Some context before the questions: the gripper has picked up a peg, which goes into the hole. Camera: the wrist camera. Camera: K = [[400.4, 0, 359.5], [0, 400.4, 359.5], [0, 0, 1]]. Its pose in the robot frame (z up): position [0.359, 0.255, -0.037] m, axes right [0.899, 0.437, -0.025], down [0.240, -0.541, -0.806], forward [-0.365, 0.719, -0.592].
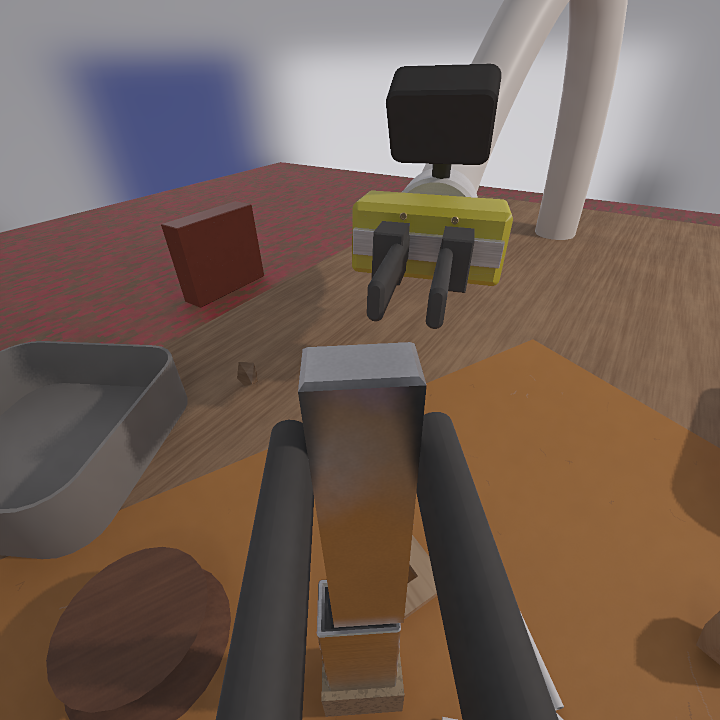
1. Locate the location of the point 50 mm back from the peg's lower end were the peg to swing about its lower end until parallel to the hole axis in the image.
(365, 522)

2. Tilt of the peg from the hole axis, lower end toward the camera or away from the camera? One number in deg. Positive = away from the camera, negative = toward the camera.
0

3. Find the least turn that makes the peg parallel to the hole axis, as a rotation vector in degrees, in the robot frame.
[0, 0, 0]

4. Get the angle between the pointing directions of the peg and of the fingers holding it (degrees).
87°

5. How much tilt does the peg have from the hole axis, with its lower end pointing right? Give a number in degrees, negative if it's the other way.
0

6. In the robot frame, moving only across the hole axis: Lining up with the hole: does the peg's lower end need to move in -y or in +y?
-y

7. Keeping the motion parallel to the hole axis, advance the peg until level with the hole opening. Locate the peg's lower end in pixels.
(367, 606)

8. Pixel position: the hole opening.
(357, 604)

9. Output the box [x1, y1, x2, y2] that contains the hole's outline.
[324, 581, 393, 628]

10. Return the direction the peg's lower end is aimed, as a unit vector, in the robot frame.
[0.00, 0.00, -1.00]

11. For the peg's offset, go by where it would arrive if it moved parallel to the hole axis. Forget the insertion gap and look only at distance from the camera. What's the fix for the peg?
Move it away from the camera.

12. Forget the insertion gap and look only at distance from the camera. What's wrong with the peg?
Too close to the camera.

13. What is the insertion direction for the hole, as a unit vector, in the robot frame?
[0.00, 0.00, -1.00]

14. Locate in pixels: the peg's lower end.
(367, 604)

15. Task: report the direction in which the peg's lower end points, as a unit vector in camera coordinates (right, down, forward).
[0.02, 0.80, 0.59]
